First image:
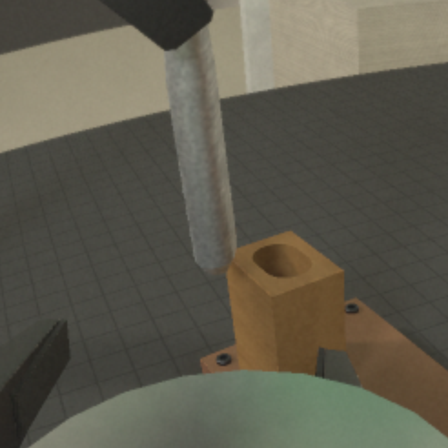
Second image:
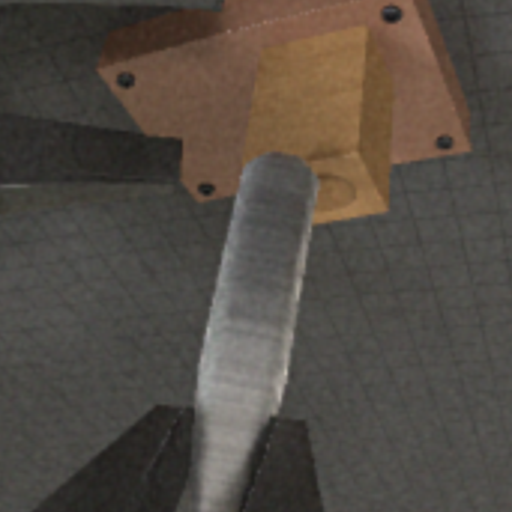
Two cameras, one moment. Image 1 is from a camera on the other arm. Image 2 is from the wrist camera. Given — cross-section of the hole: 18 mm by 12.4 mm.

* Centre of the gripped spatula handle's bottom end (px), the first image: (218, 264)
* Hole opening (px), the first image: (281, 260)
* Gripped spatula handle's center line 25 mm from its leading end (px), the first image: (204, 171)
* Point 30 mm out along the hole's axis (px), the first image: (273, 149)
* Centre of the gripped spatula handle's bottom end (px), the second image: (284, 162)
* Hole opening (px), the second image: (315, 195)
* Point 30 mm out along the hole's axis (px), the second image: (304, 314)
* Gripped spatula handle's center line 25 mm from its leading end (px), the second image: (263, 264)
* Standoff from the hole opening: 4.7 mm
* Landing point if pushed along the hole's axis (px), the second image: (286, 144)
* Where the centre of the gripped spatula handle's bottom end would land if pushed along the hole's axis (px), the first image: (220, 280)
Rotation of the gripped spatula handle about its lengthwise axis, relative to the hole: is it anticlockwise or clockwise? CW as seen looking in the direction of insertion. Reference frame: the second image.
Clockwise
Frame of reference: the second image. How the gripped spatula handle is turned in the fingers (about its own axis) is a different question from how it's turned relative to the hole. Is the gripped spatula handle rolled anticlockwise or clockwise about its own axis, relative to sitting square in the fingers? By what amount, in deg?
13° clockwise
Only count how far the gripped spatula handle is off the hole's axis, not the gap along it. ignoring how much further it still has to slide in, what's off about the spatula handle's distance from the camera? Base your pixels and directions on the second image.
it's too close
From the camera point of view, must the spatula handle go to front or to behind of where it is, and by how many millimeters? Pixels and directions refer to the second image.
To behind, 15.5 mm
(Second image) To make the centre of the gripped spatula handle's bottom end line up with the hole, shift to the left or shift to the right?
Right
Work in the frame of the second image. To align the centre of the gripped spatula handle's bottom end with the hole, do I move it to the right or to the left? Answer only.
Right
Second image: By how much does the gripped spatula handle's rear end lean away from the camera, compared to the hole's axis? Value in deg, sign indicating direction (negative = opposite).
-1
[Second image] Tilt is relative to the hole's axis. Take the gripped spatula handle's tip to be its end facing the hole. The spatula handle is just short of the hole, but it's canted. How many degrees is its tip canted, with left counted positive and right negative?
-4°
